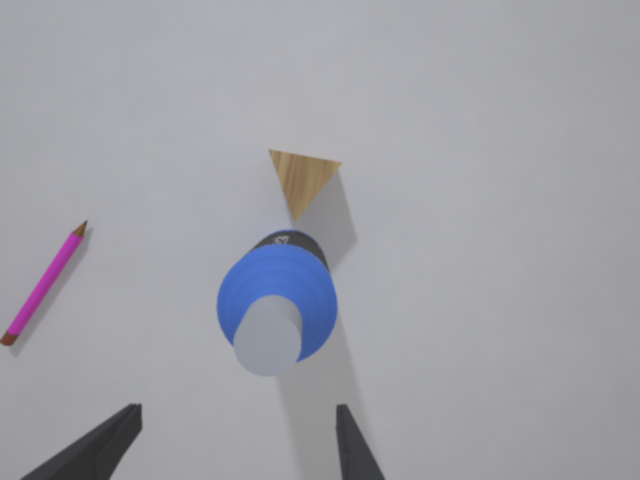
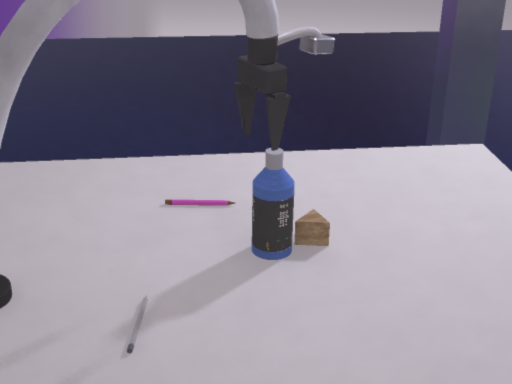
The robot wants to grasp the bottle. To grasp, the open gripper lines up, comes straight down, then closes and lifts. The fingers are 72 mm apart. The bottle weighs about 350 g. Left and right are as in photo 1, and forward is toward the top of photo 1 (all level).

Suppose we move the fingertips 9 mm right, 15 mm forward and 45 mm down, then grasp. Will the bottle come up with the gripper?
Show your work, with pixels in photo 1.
Open fingertips: (199, 334) and (347, 335)
Their height above the table: 150 mm
Way in: clear.
The fingers overlap it by 28 mm from their tips.
Width at the pads: 27 mm
Once gripped, the pads press on it about 5° from head-on.
Weight: about 350 g
Center of mass: (283, 286), 6 mm horizontally from the middle of where it's gripped
The pads can hold that.
Answer: Yes.
